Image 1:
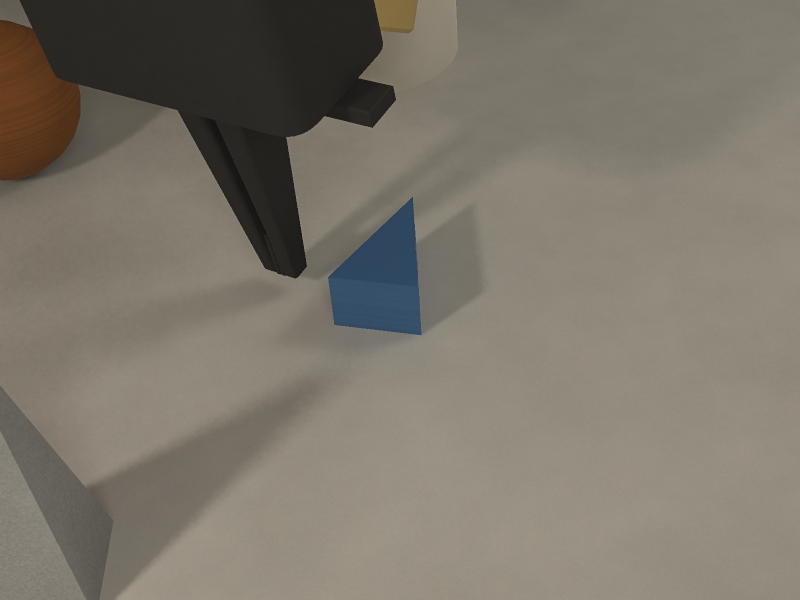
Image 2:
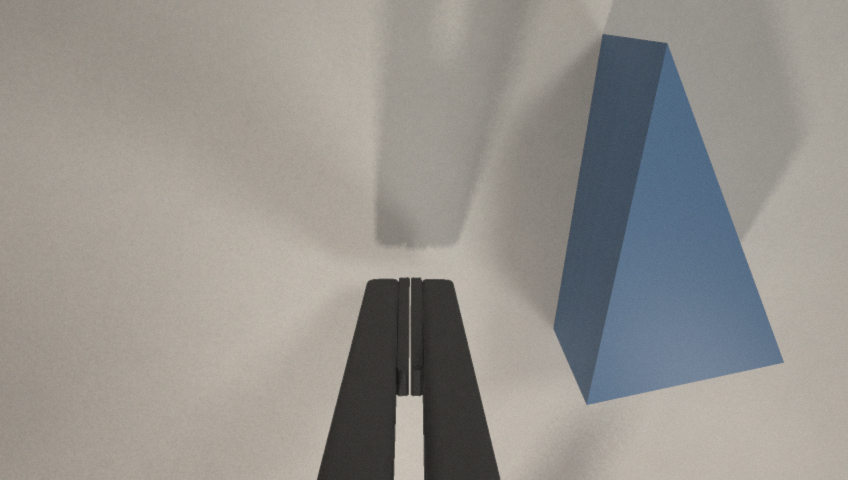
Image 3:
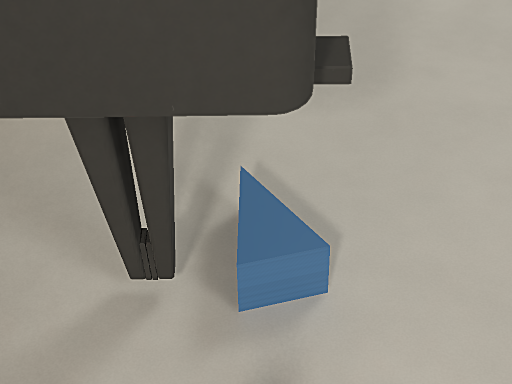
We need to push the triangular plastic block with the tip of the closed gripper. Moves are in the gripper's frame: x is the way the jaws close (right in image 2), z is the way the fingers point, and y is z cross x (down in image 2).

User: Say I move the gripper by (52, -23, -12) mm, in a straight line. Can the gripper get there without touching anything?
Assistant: No.

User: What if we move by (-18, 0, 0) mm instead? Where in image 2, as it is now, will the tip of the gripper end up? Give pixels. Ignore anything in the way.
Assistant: (311, 290)

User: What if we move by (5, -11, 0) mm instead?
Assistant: (442, 240)

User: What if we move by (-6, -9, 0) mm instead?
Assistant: (373, 252)
